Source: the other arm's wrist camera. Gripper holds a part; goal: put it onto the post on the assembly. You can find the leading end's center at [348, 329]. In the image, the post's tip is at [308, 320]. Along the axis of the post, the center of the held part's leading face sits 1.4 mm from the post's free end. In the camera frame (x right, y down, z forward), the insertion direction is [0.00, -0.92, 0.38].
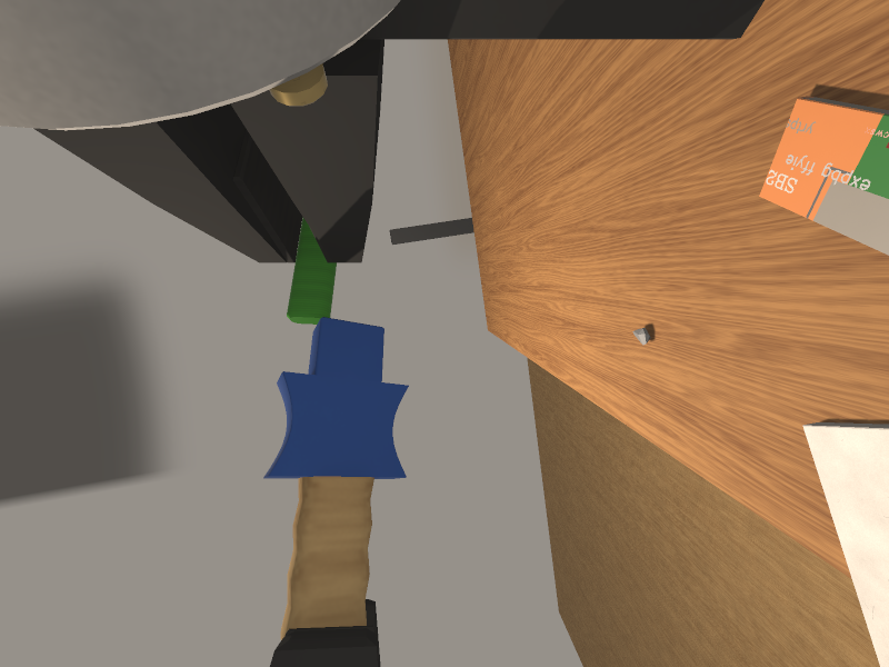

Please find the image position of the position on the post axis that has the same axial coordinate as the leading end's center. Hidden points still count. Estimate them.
[307, 326]
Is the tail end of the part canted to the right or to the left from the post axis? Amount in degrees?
1.0° right
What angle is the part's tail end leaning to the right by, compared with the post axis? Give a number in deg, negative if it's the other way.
1.0
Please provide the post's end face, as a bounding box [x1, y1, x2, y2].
[289, 316, 326, 324]
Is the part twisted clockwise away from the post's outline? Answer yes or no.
Yes
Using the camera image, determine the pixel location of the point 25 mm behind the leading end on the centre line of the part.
[338, 449]
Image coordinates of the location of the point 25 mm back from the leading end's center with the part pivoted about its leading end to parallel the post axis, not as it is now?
[336, 448]
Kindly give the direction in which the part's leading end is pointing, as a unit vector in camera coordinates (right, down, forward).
[-0.01, -0.93, 0.36]
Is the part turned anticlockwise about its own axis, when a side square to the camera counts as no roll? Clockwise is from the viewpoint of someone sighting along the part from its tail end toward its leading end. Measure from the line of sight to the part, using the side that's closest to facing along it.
no
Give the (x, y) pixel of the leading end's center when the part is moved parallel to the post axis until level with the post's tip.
[349, 323]
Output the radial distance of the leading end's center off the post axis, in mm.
9
